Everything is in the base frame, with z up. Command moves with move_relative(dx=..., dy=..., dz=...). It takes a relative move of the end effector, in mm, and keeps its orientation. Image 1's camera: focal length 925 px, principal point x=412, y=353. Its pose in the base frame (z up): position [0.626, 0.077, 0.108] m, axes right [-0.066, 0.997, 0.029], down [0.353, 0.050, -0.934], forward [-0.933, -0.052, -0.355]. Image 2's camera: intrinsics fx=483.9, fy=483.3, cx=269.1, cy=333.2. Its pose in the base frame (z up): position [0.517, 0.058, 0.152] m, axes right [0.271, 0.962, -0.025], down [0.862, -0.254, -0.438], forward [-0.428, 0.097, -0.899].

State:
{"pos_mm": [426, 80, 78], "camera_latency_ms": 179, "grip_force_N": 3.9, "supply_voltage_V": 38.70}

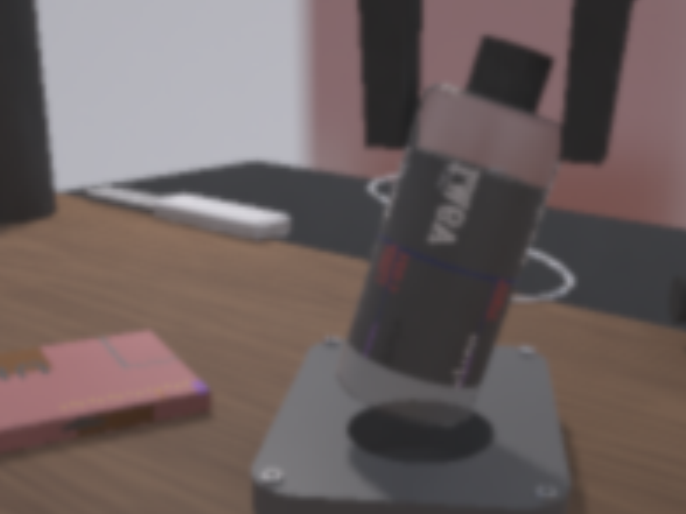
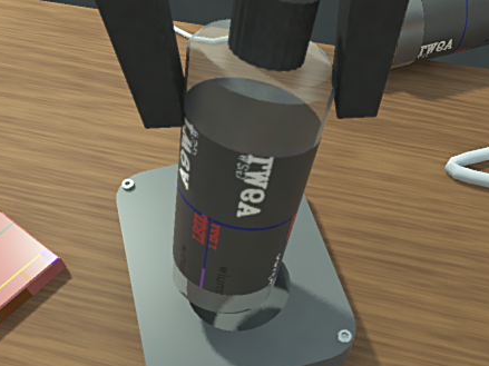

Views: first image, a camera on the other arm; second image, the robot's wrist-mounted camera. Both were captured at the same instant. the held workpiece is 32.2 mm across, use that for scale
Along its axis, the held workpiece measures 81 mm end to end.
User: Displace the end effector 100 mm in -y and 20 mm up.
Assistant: move_relative(dx=0, dy=-100, dz=20)
